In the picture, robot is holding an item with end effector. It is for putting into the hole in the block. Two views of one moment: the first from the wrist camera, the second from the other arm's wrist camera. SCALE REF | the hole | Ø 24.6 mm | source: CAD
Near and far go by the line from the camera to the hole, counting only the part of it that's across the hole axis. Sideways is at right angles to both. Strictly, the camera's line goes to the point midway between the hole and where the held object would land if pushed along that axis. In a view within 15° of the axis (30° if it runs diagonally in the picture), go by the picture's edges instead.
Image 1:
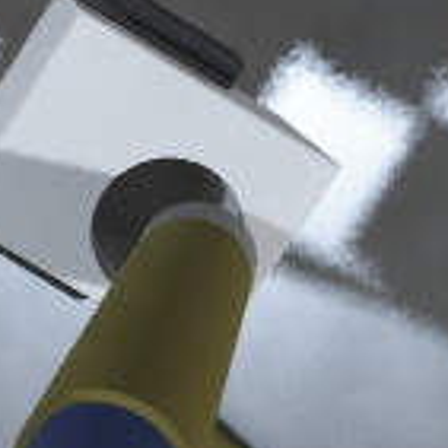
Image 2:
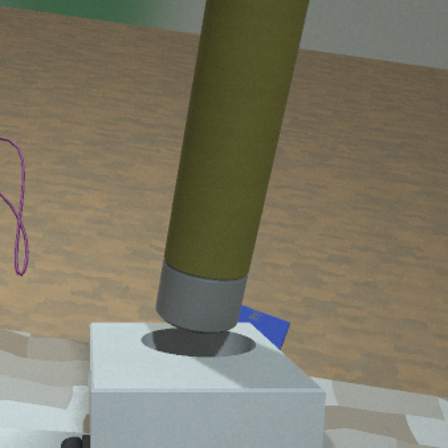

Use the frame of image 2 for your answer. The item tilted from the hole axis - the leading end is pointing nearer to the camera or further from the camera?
Further

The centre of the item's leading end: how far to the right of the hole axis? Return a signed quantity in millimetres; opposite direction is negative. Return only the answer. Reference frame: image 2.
-1

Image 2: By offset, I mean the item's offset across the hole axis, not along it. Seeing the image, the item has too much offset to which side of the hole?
The left

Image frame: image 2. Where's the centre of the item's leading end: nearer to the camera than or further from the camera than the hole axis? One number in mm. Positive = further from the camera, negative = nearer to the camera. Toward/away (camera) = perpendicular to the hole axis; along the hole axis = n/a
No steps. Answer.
5

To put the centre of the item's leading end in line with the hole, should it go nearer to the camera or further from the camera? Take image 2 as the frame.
Nearer

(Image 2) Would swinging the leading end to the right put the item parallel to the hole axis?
Yes

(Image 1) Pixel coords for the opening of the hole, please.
[167, 231]

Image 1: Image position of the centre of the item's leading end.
[197, 256]

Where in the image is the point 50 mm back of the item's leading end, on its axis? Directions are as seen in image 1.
[159, 345]

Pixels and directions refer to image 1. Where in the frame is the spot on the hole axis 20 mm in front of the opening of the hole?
[184, 263]

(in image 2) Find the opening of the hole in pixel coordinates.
[197, 341]

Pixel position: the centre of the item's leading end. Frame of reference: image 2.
[195, 317]

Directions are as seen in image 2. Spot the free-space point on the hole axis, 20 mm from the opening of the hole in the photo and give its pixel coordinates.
[200, 249]

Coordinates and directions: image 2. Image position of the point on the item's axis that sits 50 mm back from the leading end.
[240, 84]

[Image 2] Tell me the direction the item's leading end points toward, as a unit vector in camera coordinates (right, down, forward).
[-0.11, 0.92, 0.39]

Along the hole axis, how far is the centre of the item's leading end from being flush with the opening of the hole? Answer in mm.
4 mm

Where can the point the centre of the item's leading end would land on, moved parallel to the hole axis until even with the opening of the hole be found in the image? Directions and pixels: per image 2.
[195, 334]

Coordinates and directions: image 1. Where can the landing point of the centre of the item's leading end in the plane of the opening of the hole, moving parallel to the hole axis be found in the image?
[194, 250]
